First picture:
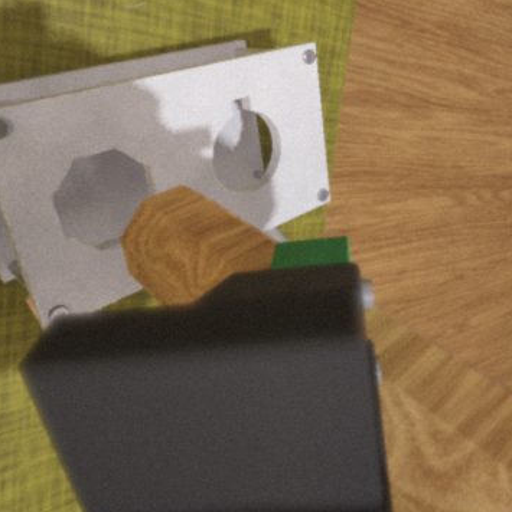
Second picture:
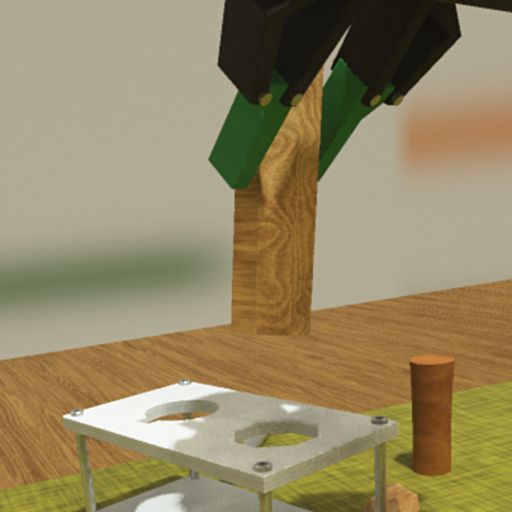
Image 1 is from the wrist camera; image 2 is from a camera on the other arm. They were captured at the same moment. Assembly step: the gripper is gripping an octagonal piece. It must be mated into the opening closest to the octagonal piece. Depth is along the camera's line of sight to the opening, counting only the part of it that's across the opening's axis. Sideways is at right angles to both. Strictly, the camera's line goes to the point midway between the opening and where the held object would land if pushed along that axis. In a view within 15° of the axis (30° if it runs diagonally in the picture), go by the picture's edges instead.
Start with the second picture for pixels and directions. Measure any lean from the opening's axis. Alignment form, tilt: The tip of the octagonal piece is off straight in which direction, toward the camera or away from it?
The tip is off straight by 6° toward the camera.
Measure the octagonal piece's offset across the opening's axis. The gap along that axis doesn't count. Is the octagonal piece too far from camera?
Yes
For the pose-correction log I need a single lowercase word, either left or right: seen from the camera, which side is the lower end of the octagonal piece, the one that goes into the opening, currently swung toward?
left
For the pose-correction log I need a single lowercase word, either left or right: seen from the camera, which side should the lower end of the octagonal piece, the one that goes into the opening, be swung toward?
right
